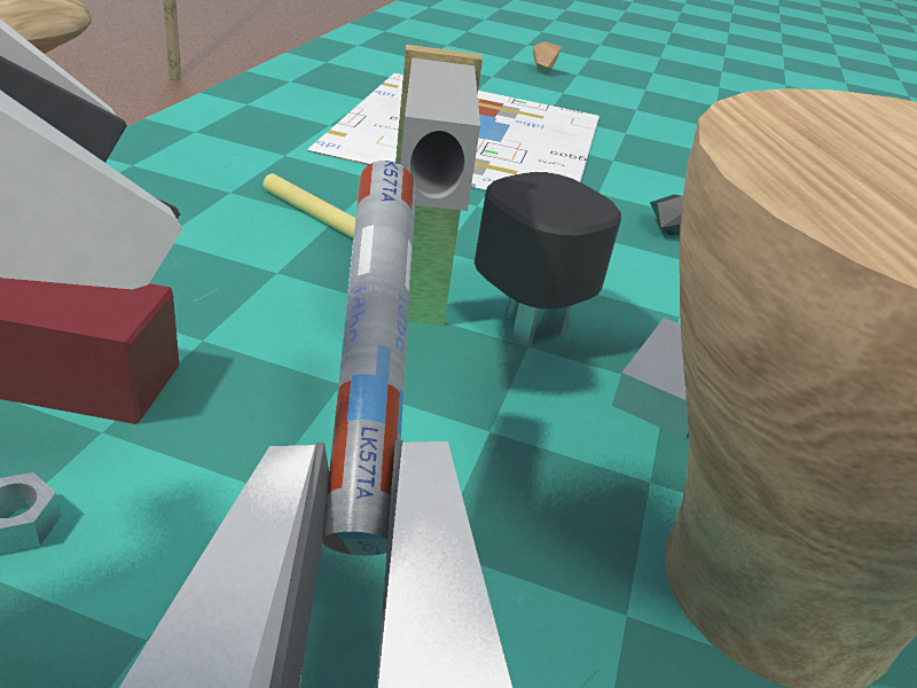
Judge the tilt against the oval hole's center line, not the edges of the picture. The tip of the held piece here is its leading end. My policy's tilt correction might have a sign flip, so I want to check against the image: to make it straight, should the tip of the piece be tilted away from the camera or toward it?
The tip should be tilted away from the camera.
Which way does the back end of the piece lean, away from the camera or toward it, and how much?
Away from the camera, 26 degrees.
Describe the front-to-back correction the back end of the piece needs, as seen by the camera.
Leaning toward the camera
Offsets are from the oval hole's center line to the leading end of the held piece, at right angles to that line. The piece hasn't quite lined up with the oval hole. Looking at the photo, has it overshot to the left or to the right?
It has overshot to the left.
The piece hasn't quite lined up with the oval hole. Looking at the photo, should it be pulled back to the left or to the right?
It should be pulled back to the right.
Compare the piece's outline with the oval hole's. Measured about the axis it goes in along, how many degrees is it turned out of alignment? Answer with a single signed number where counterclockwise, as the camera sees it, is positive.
+9 degrees
